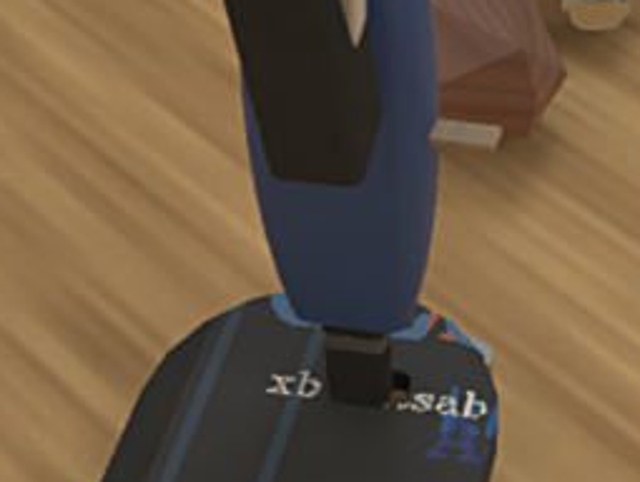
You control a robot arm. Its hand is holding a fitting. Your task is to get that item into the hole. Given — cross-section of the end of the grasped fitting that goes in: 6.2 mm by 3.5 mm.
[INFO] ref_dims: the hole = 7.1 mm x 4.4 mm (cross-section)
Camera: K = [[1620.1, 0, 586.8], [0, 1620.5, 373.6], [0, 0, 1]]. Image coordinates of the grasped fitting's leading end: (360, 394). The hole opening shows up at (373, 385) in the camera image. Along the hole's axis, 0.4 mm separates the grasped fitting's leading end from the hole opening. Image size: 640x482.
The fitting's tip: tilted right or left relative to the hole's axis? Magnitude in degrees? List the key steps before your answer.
Tip at (360, 394)
20 mm back along its center line: (350, 231)
If it were straight, that would be at (339, 253)
The difference has a component of 13.7 px right
At about 10.89 px/mm, that's 13.7 / 10.89 = 1.3 mm
Its tail end leans asin(1.3 / 20) = 4° that way, so its tip points left
So: 4° left
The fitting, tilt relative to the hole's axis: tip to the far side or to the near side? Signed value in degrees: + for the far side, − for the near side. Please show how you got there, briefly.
Tip at (360, 394)
20 mm back along its center line: (350, 231)
If it were straight, that would be at (339, 253)
The difference has a component of 21.9 px to the far side
At about 7.48 px/mm, that's 21.9 / 7.48 = 2.9 mm
Its tail end leans asin(2.9 / 20) = 8° that way, so its tip points to the near side
So: -8
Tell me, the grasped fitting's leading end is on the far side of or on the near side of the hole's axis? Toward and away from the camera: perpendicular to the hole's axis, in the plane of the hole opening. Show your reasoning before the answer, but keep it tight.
Tip at (360, 394), hole at (373, 385)
Gap along the axis ≈ 0.4 mm
Pushed straight in, it lands at (361, 397)
Its miss has a component of 10.1 px to the near side
Scale that way ≈ 7.4 px/mm
Offset = 10.1 / 7.4 = 1.4 mm
So: Near side
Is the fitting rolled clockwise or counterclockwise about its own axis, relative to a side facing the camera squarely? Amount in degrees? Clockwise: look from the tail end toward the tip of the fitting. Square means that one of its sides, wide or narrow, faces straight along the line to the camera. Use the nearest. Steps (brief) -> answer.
Across its tip, its midline runs from (331, 390) to (390, 398)
Square to the camera, that would run from (329, 396) to (391, 392)
So it's rolled about 18° clockwise
So: 18° clockwise
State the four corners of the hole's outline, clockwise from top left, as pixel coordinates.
(345, 365), (412, 373), (402, 405), (334, 397)
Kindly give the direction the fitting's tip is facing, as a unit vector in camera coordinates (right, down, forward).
[-0.04, 0.77, 0.64]
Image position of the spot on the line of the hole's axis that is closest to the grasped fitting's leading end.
(373, 382)
